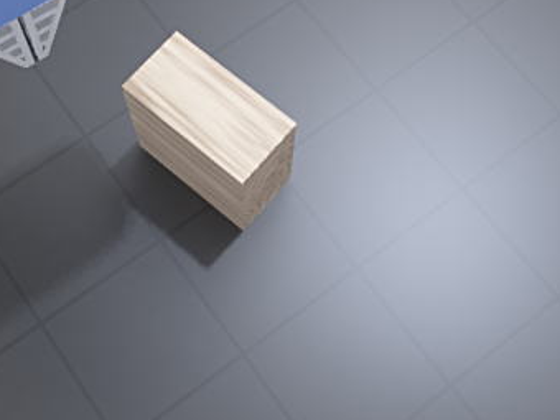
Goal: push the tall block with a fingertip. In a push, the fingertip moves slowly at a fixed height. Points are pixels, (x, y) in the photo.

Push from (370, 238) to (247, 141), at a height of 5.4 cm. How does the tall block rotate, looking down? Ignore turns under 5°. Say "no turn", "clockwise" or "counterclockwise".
no turn
